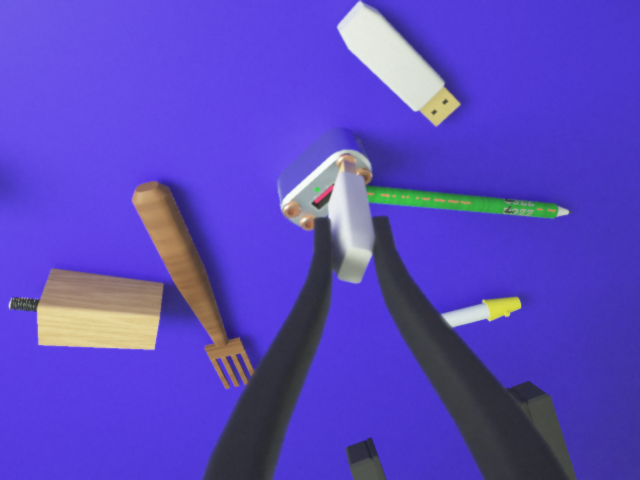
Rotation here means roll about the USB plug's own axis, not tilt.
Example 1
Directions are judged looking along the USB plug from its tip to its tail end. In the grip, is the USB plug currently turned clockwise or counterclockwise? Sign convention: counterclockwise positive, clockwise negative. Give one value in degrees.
17

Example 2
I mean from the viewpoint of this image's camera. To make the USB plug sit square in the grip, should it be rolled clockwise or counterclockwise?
Counterclockwise

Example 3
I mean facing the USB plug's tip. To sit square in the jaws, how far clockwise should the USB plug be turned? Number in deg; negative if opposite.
17

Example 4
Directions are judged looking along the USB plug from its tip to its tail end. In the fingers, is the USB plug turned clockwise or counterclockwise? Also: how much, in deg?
Counterclockwise, 17°
